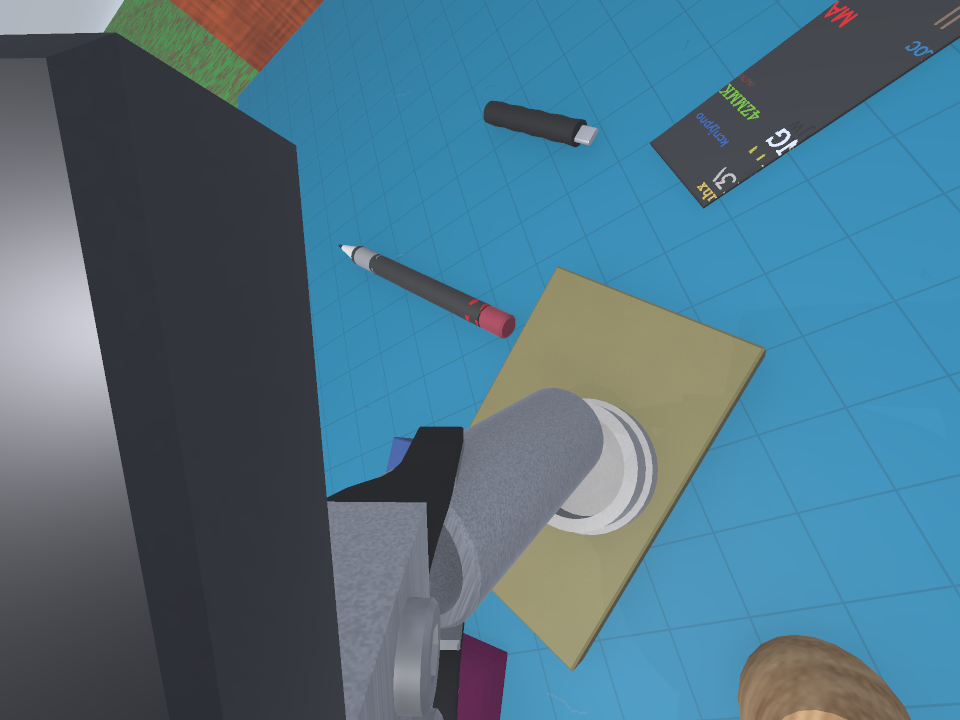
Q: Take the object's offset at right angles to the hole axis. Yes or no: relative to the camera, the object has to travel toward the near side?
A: Yes

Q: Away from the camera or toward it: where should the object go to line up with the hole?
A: Toward it

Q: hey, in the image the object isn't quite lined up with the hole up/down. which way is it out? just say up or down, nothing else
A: up

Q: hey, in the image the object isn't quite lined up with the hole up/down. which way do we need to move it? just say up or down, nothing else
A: down

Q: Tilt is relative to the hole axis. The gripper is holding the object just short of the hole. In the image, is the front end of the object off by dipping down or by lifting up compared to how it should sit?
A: up
